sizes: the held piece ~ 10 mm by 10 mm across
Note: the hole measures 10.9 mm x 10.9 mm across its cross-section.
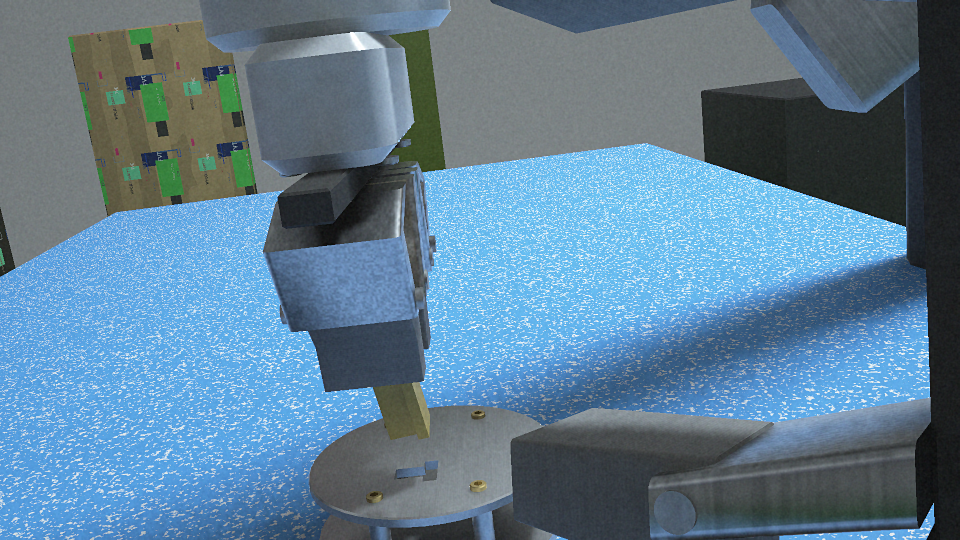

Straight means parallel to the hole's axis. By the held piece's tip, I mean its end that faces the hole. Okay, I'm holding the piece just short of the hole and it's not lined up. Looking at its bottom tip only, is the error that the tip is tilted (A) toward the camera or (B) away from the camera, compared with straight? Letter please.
B
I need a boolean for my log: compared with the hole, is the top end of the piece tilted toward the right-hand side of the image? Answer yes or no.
no
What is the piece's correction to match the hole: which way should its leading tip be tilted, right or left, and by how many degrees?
Left, 9 degrees
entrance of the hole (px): [416, 472]
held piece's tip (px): [410, 430]
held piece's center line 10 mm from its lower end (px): [399, 397]
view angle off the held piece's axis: 59°
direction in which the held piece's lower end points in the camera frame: [0.24, 0.89, 0.39]
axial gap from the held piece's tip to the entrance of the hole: 11.4 mm
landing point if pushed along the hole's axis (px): [416, 472]
